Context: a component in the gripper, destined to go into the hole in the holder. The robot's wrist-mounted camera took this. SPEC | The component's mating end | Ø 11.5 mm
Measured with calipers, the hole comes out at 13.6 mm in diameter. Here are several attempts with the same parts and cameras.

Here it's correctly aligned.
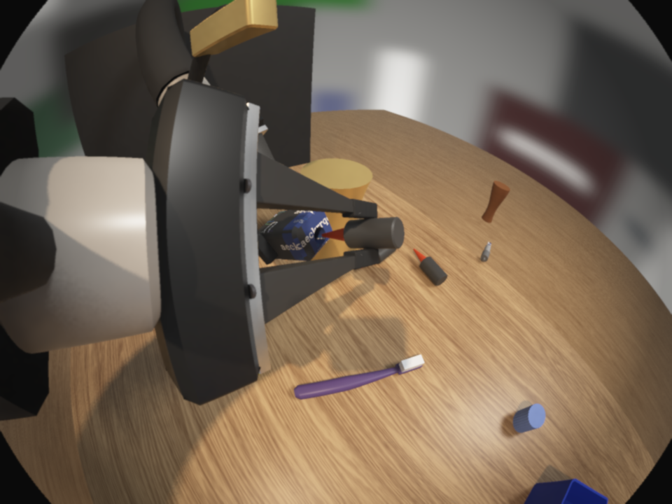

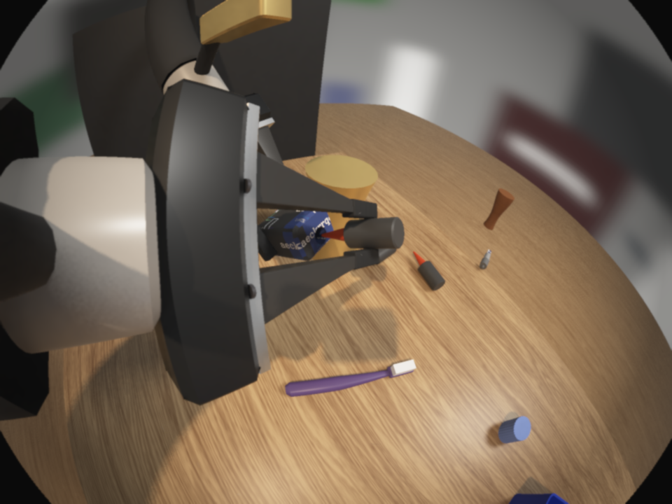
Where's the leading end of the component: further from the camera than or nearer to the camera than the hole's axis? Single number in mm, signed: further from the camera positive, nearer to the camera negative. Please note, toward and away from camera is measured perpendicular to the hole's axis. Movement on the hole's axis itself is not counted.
2
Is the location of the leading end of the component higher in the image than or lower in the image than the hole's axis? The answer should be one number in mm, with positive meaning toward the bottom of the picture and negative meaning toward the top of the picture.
0
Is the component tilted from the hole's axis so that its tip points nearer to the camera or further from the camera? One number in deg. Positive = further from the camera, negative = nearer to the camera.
0
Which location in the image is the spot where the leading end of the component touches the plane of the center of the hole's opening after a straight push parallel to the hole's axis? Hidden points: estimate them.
(322, 235)

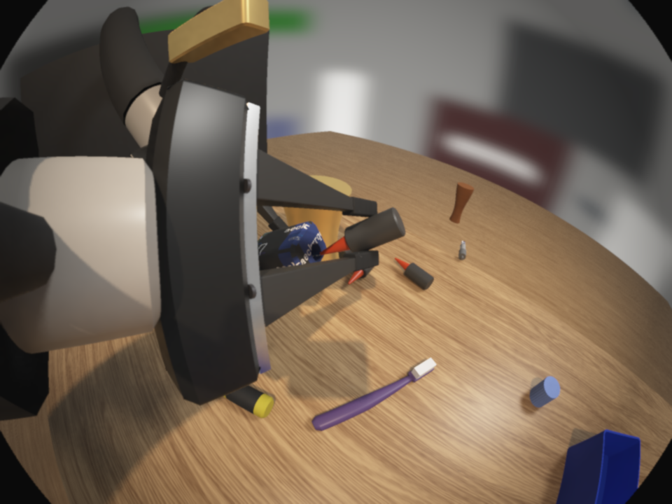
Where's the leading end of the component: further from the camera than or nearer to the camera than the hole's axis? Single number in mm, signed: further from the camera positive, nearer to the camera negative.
4
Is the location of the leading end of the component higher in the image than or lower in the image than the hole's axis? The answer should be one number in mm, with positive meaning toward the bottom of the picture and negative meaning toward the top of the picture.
2
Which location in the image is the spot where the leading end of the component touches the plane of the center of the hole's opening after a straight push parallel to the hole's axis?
(319, 253)

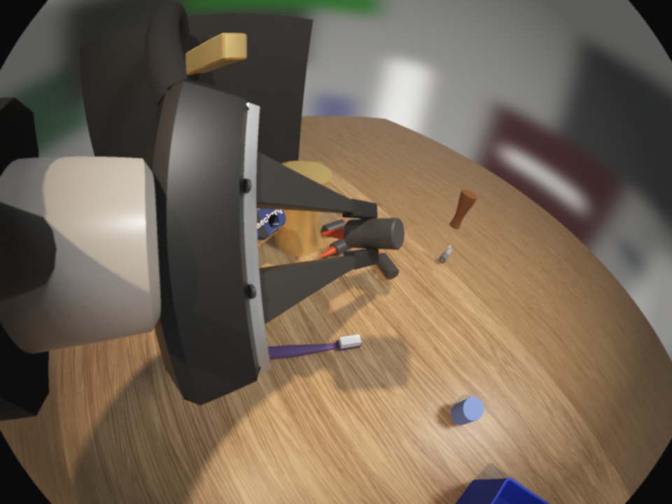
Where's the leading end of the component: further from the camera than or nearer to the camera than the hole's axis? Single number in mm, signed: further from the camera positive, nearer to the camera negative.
-5
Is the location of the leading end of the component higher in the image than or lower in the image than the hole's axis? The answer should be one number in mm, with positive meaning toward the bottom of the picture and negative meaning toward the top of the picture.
11
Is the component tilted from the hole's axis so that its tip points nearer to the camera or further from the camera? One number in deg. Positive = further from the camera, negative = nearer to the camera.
2
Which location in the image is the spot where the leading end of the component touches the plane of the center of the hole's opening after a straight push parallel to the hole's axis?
(270, 233)

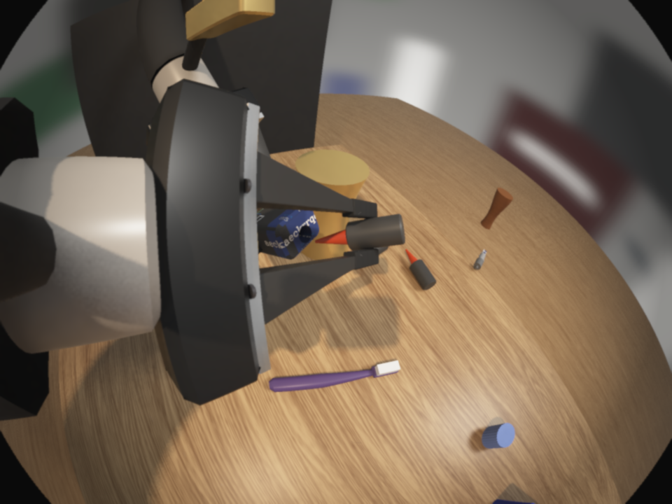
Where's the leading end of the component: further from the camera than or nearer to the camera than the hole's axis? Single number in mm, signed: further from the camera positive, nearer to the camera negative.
0
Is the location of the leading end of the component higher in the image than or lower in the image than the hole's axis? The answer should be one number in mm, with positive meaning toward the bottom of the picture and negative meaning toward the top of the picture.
4
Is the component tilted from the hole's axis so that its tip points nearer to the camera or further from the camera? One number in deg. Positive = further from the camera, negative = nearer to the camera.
-16
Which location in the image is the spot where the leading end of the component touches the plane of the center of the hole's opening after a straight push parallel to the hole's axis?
(304, 240)

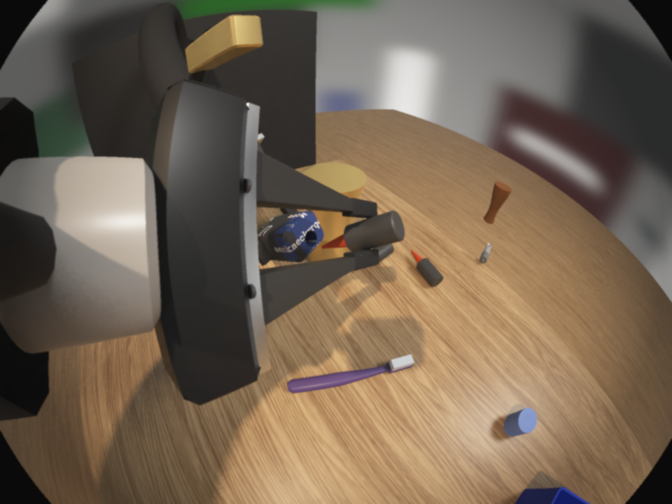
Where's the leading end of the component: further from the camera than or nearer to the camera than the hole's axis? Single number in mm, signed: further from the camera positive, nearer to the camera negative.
-5
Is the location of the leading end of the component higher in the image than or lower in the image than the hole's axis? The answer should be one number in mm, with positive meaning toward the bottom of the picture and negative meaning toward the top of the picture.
7
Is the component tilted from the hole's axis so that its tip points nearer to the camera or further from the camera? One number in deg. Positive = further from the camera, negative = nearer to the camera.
-5
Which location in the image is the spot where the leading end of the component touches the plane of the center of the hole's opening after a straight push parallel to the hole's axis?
(307, 247)

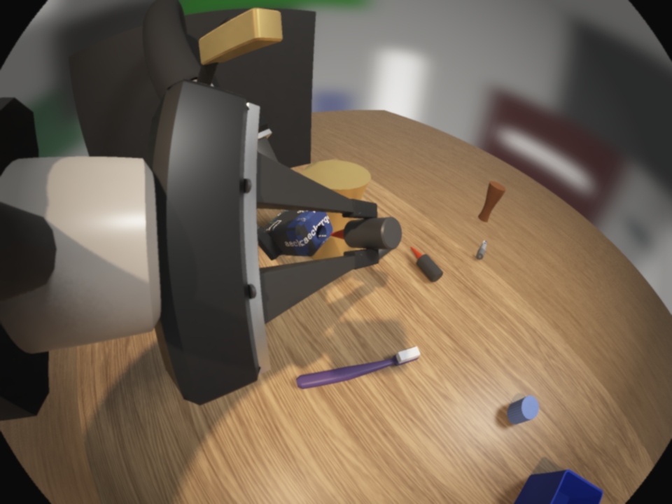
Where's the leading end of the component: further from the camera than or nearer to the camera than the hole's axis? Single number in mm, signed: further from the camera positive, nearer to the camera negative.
0
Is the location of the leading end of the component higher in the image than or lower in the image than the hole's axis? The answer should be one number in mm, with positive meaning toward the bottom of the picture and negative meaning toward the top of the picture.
2
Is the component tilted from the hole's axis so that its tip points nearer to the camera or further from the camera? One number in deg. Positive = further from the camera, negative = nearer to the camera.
15
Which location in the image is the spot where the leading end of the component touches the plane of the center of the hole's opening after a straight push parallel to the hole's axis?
(321, 235)
